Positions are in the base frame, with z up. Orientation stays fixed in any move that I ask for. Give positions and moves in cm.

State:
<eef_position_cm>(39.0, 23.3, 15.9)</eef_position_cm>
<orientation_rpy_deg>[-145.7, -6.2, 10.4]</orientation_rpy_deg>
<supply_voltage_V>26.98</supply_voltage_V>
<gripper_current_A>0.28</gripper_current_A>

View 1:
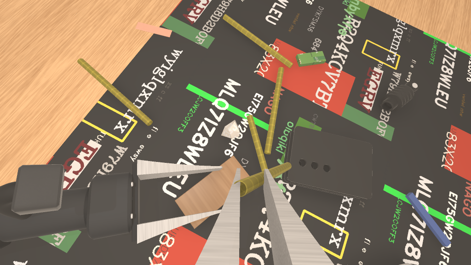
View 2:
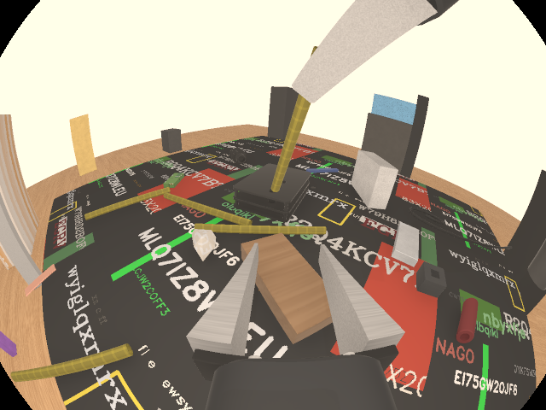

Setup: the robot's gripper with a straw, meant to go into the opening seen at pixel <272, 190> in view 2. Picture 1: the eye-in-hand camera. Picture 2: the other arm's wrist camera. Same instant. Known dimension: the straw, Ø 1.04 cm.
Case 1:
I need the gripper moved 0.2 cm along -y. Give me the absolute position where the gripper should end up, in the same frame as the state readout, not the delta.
(39.0, 23.1, 15.9)
